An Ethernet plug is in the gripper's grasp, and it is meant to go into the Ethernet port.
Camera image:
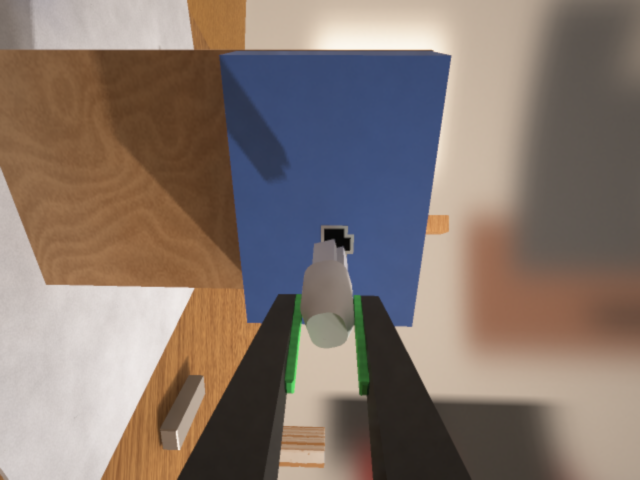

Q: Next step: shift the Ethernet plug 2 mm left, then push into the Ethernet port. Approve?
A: No. That move goes the wrong way. Turn the Ethernet plug 16 degrees clockwise, as seen from its tail end. Shift the Ethernet plug 2 mm right. Then slide it straight in.
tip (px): (328, 256)
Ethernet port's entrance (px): (334, 244)
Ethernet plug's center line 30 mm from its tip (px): (327, 314)
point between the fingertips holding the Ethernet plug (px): (328, 299)
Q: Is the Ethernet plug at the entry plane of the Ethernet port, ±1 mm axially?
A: no
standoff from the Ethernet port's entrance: 9 mm
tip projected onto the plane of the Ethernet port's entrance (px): (328, 243)
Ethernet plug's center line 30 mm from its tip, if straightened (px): (327, 314)
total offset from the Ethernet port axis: 2 mm
